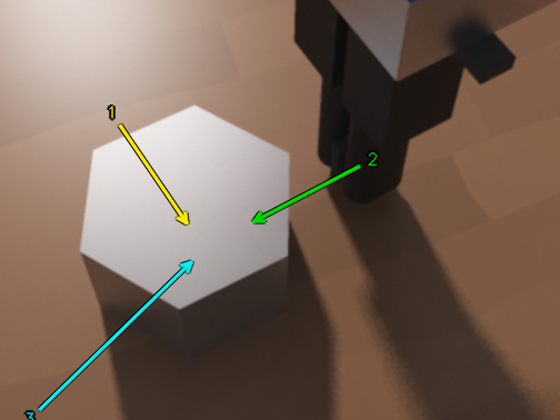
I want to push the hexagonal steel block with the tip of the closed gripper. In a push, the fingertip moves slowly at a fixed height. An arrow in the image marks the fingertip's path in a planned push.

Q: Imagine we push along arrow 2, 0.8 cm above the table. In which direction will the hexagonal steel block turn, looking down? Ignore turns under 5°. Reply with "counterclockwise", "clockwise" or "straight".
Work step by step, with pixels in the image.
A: The push goes from (358, 166) to (254, 221).
In the image, it goes mostly left.
The center of mass is at (192, 232). Projected to the push's height, it's at (194, 250).
The push's line passes through the center of mass.
Pushing left, through the center of mass, slides it with almost no turn.
Answer: straight
